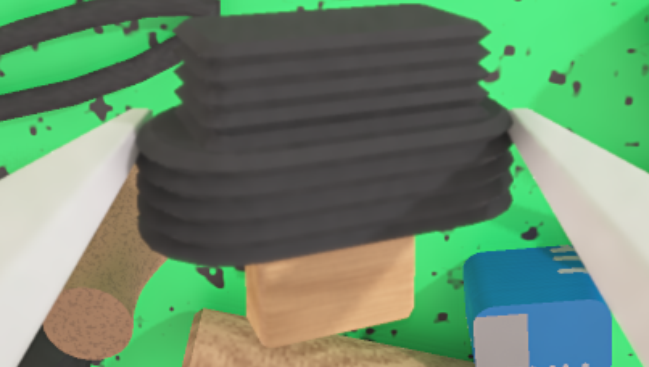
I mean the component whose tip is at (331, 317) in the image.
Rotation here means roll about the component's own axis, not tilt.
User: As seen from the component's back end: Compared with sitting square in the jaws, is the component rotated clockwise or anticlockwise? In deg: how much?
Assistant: anticlockwise, 22 deg
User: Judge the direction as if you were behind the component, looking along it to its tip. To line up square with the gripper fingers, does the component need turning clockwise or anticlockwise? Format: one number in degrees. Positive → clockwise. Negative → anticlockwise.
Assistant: 22
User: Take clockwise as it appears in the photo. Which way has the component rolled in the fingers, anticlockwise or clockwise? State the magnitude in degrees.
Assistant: anticlockwise, 22 deg
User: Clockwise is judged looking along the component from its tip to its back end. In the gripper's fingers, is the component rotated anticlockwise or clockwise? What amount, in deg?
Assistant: clockwise, 22 deg
